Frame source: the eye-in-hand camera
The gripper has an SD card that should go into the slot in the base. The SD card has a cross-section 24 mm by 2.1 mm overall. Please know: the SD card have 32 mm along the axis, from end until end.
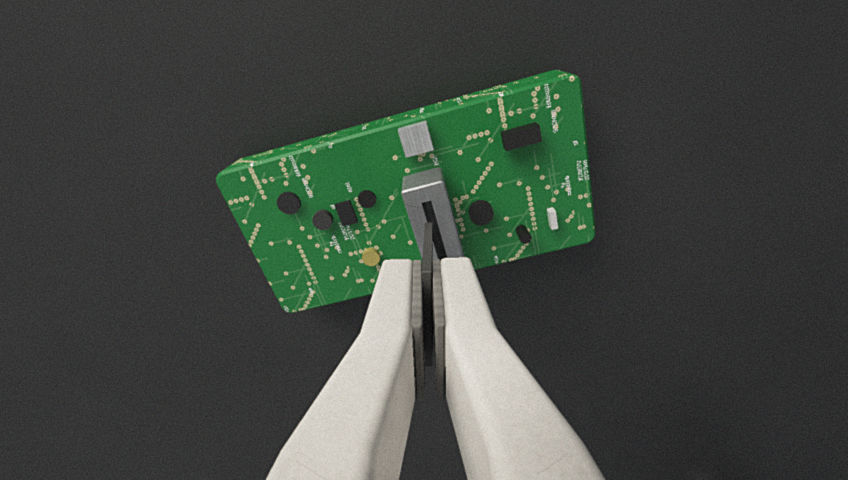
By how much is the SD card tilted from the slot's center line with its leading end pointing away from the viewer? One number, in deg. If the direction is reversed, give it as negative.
+6

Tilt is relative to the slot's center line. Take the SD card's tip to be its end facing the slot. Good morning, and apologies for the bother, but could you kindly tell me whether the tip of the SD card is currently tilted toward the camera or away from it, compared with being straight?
Away

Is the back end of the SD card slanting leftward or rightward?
It slants leftward.

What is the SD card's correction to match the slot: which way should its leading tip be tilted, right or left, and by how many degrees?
Left, 2 degrees

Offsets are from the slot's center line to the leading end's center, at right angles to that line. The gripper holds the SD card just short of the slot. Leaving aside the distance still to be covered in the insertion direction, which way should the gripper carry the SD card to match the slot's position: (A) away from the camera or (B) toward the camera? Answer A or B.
B

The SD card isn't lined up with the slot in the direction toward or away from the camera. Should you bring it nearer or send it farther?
Nearer

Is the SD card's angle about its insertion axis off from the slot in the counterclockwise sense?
No.

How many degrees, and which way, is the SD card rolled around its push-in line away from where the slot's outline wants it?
14° clockwise.
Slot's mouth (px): (437, 238)
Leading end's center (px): (429, 261)
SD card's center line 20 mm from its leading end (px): (428, 294)
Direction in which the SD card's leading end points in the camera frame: [0.02, -0.35, 0.94]
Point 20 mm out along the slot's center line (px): (439, 273)
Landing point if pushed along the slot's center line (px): (428, 249)
